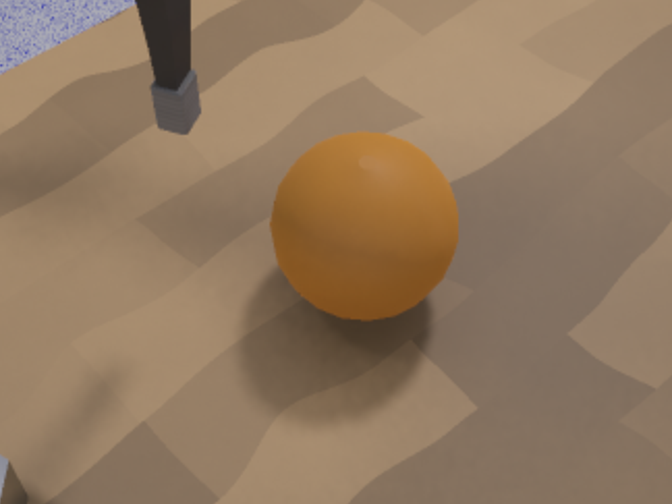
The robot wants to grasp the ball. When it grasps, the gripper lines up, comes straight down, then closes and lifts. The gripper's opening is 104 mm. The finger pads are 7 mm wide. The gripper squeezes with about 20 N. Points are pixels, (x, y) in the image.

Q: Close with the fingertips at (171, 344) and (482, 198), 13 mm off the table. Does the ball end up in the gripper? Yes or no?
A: Yes
